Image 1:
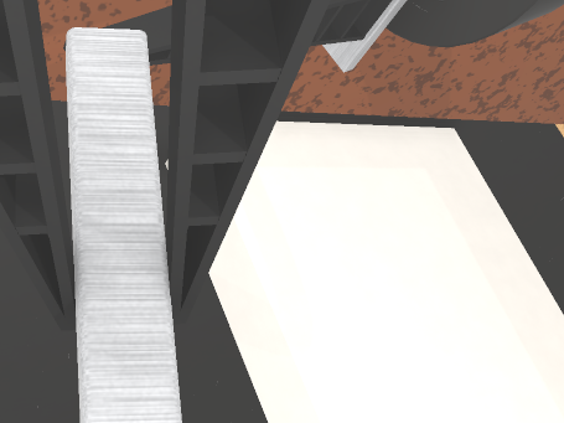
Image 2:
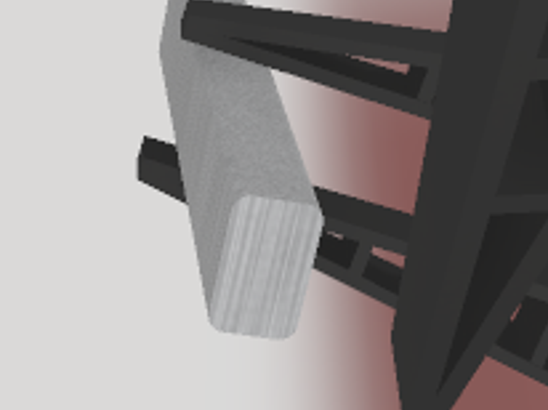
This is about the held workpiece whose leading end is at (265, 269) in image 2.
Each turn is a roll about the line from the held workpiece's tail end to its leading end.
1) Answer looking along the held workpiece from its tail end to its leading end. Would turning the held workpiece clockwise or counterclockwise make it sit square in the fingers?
counterclockwise
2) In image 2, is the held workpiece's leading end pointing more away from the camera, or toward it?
toward
